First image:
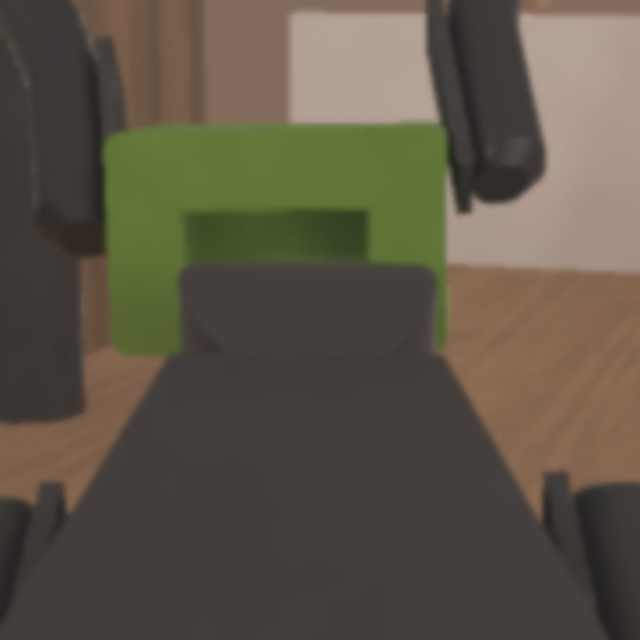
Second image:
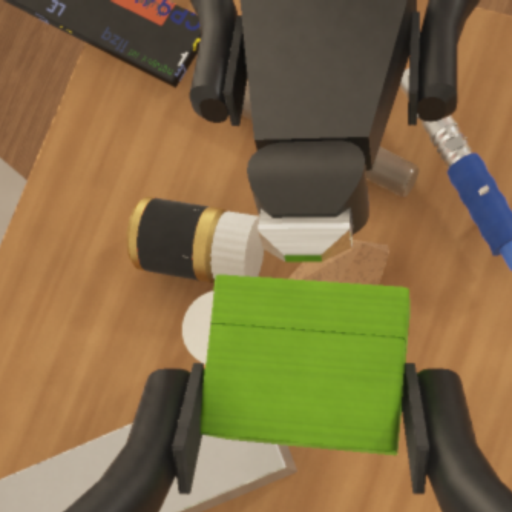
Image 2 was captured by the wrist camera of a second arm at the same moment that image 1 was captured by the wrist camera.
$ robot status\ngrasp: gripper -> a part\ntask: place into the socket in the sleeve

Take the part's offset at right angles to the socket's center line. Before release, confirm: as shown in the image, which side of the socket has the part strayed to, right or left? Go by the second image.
Left
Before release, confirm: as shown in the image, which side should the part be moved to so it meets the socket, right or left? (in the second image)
Right
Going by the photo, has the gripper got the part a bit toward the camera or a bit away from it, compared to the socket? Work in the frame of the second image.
A bit away from the camera, 1.9 mm.
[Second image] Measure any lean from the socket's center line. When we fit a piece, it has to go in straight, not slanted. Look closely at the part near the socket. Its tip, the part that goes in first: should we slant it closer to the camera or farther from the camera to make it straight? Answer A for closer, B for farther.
B
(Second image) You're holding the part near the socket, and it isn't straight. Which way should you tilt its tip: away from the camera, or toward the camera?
away
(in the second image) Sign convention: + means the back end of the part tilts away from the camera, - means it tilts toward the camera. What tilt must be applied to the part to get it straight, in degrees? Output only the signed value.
-20.8
